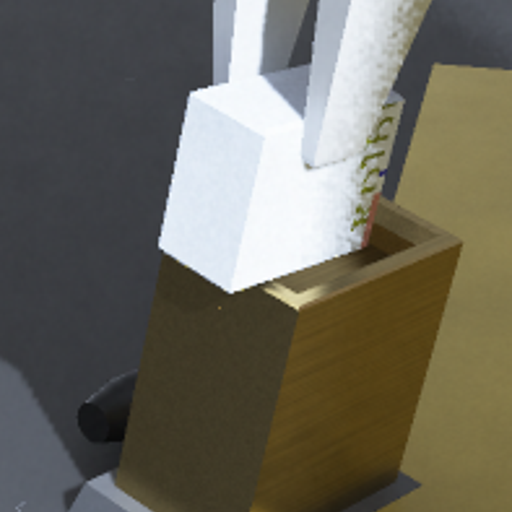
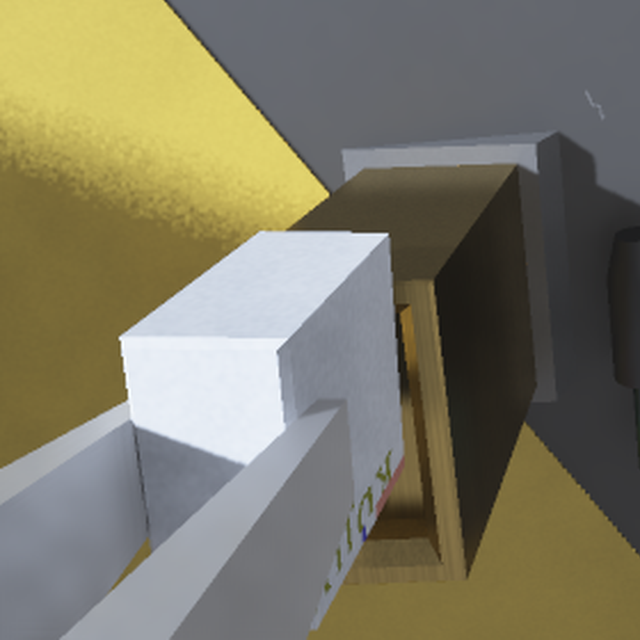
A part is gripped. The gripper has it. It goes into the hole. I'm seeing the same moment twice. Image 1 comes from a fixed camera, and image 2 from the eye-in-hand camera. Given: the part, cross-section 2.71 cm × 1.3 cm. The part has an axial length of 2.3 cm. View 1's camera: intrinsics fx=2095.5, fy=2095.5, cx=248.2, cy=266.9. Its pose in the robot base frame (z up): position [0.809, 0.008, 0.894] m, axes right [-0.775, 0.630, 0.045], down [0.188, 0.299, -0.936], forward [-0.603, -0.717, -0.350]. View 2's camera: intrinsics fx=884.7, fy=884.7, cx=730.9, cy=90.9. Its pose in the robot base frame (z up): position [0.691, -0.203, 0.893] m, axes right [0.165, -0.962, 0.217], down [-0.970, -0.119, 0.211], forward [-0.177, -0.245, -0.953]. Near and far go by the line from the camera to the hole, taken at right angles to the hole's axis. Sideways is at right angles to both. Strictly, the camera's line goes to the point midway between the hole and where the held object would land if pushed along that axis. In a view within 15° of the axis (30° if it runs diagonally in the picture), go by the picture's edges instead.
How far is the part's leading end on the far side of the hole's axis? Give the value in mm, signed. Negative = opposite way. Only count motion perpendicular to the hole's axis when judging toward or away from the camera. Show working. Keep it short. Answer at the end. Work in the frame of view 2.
View 2: leading end at [337, 349], hole at [344, 442]
View 1: leading end at [263, 251], hole at [319, 234]
Let g be the gap along the axis, d the offset away from view 2's camera, and s the offset to the right in view 2
s ≈ -6.5 mm
In view 2 it looks -7.2 mm out along the axis: 0.64 g + 0.77 d + 0.03 s = -7.2
In view 1 it looks -6.7 mm across the axis (right is positive): 0.95 d - 0.32 s = -6.7
Solving: g = 0.2 mm, d = -9.2 mm
Answer: -9.2

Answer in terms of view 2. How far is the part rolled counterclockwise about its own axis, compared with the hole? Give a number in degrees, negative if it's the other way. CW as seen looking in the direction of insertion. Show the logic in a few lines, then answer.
Across its leading end, its midline runs from [282, 349] to [392, 350]
Matched to the hole, that would run from [282, 351] to [392, 347]
So it's rolled about 3° clockwise
Answer: -3

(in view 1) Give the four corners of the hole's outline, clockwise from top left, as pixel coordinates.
[214, 236], [342, 190], [420, 232], [295, 283]

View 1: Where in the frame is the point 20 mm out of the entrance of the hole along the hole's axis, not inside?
[352, 101]

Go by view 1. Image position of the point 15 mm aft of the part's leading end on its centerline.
[287, 149]

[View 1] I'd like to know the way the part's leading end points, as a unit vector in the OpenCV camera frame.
[-0.20, 0.87, 0.46]

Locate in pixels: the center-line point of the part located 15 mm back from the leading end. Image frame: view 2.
[268, 434]

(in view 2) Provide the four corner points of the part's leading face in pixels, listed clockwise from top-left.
[270, 235], [385, 236], [400, 457], [292, 456]

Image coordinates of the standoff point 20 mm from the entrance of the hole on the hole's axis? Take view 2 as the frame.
[250, 581]

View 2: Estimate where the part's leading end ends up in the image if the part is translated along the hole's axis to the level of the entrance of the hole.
[338, 349]

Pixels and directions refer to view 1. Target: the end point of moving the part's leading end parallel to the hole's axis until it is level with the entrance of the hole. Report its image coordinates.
[263, 252]

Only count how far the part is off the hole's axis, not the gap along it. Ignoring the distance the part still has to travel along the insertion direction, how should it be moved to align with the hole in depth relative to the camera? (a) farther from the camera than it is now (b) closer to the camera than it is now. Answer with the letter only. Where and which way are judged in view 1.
a

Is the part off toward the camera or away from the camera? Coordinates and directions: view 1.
toward the camera

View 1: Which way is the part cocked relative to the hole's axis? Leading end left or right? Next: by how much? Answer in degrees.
0°
